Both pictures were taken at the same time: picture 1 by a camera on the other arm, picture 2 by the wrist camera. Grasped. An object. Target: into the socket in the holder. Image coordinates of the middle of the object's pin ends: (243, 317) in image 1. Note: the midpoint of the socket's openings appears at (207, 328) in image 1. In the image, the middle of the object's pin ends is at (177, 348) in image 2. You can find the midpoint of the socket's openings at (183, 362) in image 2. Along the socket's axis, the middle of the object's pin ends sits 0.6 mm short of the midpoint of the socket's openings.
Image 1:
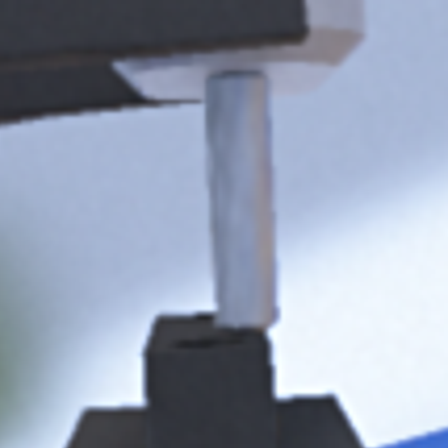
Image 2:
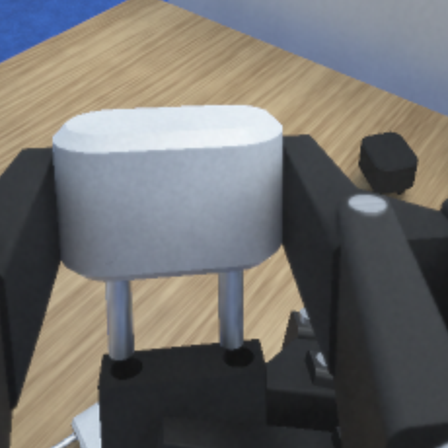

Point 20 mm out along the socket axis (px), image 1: (195, 64)
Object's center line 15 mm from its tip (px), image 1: (235, 121)
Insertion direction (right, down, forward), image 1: [0.04, 1.00, 0.03]
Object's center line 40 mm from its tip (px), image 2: (170, 128)
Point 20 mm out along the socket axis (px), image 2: (180, 254)
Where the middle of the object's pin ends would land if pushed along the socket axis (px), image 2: (177, 352)
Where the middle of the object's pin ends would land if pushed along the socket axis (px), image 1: (244, 325)

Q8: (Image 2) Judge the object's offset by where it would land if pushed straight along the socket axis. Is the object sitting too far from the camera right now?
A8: Yes

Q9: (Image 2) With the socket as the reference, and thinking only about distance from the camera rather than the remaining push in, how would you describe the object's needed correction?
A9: Closer to the camera

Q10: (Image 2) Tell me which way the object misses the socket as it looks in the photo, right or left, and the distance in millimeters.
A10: Left, 0.9 millimeters

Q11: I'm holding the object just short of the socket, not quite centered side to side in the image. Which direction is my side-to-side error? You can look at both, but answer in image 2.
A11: Leftward.

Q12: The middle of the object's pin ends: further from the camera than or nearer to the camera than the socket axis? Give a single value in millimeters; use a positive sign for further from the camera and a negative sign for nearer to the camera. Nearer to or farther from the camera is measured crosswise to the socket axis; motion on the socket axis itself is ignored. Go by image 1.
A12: 1.0
